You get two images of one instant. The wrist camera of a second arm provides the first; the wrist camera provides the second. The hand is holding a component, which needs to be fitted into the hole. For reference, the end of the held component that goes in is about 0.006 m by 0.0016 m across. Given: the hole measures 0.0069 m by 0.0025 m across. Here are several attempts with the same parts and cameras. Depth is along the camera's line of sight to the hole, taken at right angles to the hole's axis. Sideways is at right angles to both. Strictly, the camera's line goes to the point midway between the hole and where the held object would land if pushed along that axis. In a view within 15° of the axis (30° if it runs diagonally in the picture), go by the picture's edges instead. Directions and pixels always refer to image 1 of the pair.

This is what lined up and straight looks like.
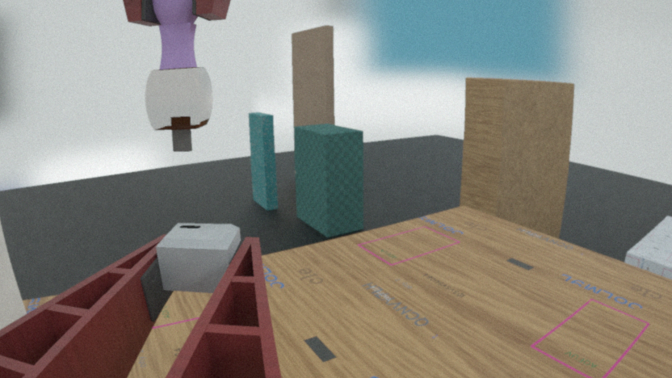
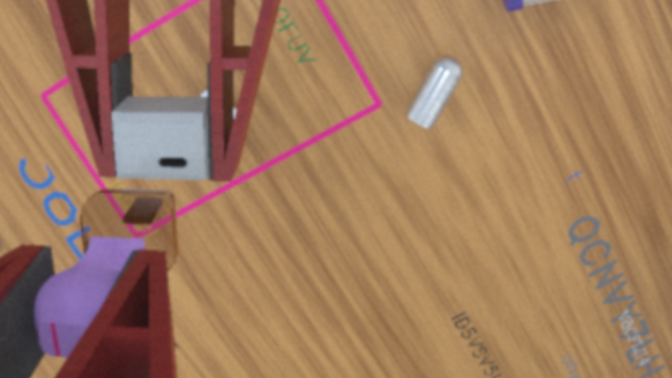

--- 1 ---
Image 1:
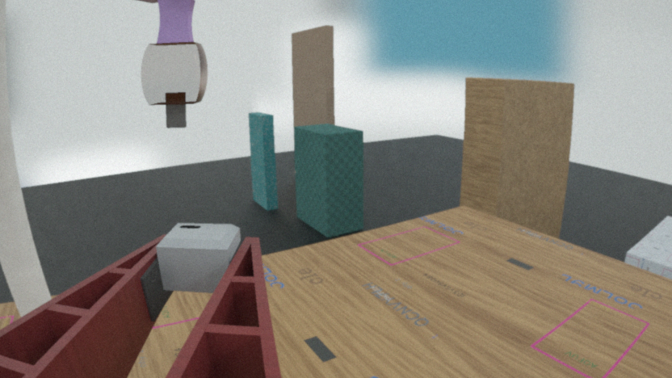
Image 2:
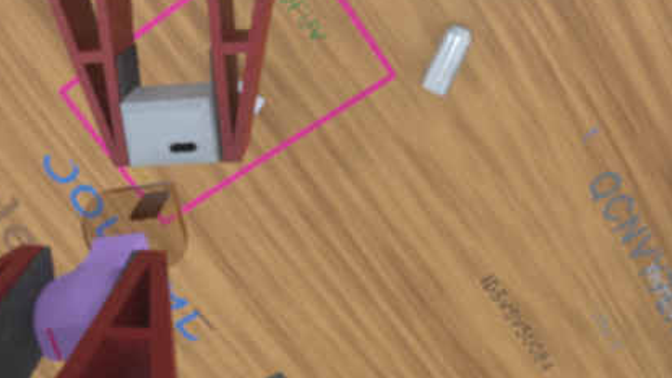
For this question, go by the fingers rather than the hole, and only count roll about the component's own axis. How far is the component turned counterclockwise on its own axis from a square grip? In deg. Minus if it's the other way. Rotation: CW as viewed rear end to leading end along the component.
+10
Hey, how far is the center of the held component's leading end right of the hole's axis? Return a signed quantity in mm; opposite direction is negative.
-1
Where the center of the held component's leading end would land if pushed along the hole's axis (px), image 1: [185, 228]

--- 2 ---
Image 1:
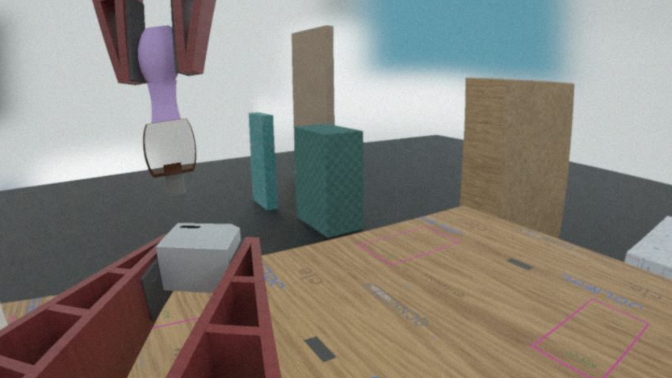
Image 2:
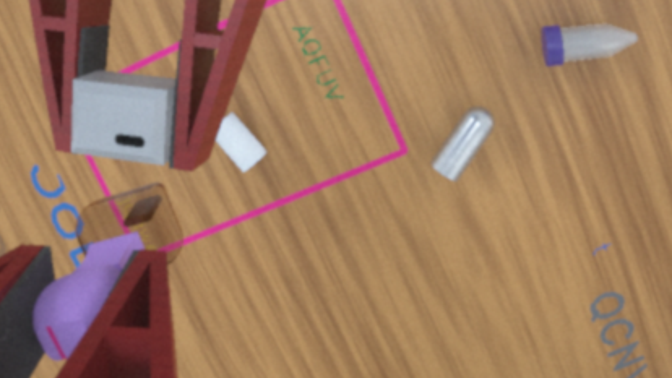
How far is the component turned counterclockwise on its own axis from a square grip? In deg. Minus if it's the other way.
+18
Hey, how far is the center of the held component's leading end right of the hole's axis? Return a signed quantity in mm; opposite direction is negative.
-3
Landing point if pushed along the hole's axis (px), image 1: [179, 215]
